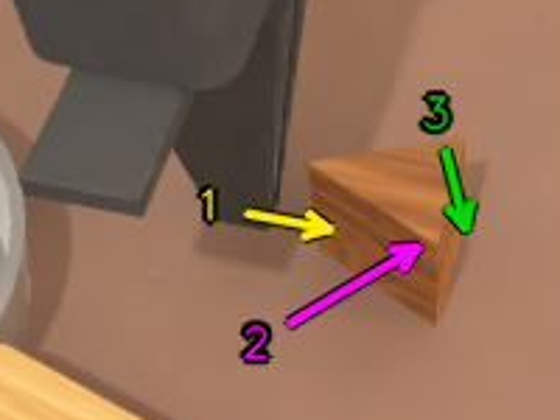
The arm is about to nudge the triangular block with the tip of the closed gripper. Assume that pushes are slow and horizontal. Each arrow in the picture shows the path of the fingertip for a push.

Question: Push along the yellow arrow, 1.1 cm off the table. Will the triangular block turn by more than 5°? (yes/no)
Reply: no
